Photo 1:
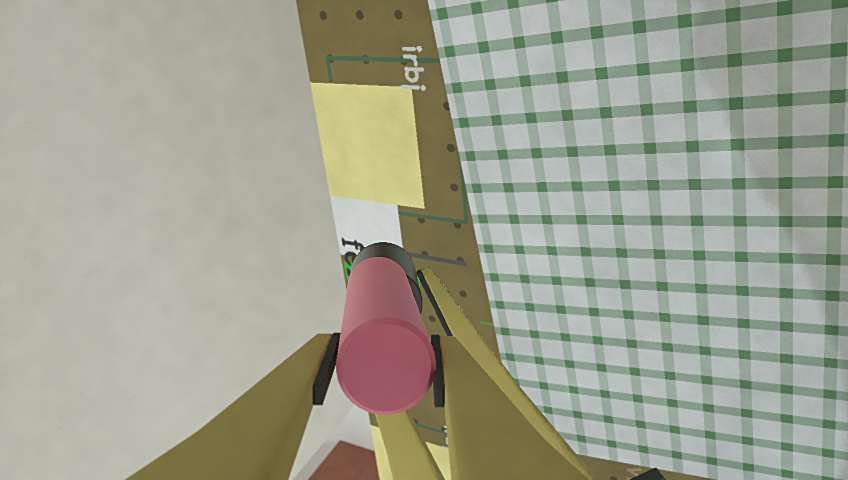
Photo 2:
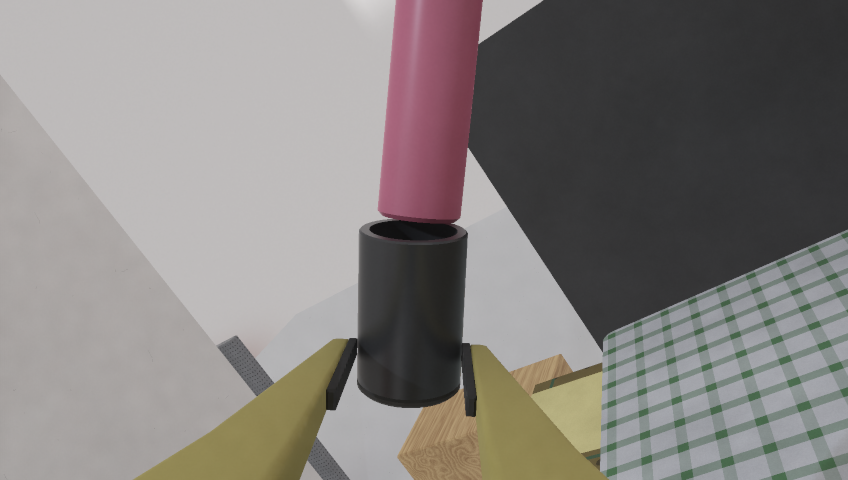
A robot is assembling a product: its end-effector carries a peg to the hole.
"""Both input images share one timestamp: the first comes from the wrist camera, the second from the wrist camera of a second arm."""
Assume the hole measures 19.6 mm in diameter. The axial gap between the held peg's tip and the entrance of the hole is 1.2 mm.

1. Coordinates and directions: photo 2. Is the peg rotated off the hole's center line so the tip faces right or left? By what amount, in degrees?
3.5° left
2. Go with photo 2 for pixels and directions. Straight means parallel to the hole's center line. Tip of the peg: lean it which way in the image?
Right
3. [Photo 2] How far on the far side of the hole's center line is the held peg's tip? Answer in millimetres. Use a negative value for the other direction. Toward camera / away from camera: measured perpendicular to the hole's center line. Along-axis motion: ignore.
6.9
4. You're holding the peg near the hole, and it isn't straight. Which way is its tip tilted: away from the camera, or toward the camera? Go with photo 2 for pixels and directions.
toward
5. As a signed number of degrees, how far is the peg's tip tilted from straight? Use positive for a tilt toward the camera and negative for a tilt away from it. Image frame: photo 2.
+5.9°
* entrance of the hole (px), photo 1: [385, 304]
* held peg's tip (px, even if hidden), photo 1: [378, 286]
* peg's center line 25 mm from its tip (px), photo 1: [379, 302]
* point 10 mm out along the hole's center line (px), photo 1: [386, 315]
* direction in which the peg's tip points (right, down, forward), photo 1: [-0.08, -0.10, 0.99]
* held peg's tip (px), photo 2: [418, 218]
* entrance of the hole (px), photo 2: [413, 229]
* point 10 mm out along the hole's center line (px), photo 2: [414, 185]
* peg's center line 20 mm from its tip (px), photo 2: [426, 130]
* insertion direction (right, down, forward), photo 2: [-0.03, 0.97, 0.23]
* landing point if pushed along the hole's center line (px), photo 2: [418, 222]
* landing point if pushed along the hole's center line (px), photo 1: [378, 285]
